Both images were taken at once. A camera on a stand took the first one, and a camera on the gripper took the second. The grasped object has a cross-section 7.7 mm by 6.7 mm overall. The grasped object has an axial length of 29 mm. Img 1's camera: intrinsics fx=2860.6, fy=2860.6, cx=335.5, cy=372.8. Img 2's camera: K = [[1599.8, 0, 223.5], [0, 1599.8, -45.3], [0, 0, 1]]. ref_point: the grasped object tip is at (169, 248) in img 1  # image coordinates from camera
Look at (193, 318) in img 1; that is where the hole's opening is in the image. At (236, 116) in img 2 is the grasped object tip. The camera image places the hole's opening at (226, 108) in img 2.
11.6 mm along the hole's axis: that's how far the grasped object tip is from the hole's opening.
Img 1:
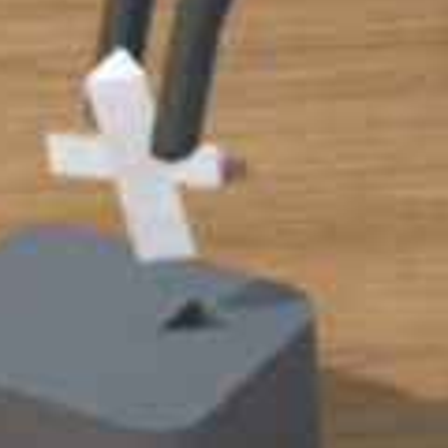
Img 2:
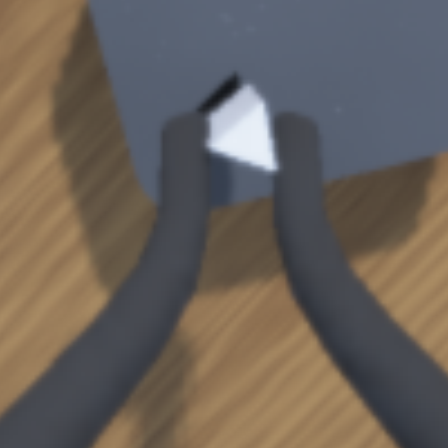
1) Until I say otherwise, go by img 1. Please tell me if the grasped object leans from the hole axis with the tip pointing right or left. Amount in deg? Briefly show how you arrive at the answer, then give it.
Tip at (169, 248)
20 mm back along its center line: (133, 127)
If it were straight, that would be at (159, 116)
The difference has a component of 26.2 px left
At about 7.71 px/mm, that's 26.2 / 7.71 = 3.4 mm
Its rear end leans asin(3.4 / 20) = 10° that way, so its tip points right
Final answer: 10 deg right
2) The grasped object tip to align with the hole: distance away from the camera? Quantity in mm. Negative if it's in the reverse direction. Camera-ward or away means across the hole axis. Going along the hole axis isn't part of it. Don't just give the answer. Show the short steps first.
Img 1: tip at (169, 248), hole at (193, 318)
Img 2: tip at (236, 116), hole at (226, 108)
Let g be the gap along the axis, d the offset away from img 1's camera, and s the offset to the right in img 1
s ≈ -2.5 mm
In img 1 it looks 9.6 mm out along the axis: 0.85 g + 0.53 d = 9.6
In img 2 it looks 1.4 mm across the axis (right is positive): 0.76 d - 0.65 s = 1.4
Solving: g = 11.5 mm, d = -0.3 mm
Final answer: 0.3
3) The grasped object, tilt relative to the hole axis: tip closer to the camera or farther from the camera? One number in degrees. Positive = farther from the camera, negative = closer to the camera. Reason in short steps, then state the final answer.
If it were straight, the grasped object would be seen about 59° from end-on
It's seen about 54° from end-on
Its rear end leans 59 - 54 = 5° closer to the camera, so its tip points farther from the camera
Final answer: 5
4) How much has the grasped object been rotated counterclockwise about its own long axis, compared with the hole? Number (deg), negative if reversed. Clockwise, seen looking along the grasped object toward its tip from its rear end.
-4
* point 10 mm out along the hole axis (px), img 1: (189, 255)
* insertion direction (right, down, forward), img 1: [0.04, 0.83, 0.55]
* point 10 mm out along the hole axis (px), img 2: (226, 129)
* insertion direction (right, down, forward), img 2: [0.00, -0.18, 0.98]
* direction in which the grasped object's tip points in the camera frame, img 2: [-0.04, 0.01, 1.00]
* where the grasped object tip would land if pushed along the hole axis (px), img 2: (236, 92)
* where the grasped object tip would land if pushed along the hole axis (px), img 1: (175, 321)
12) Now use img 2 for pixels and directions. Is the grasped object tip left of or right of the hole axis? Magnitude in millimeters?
1.4 mm right
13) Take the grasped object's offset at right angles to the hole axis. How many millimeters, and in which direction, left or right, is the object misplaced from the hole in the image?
1.4 mm, right
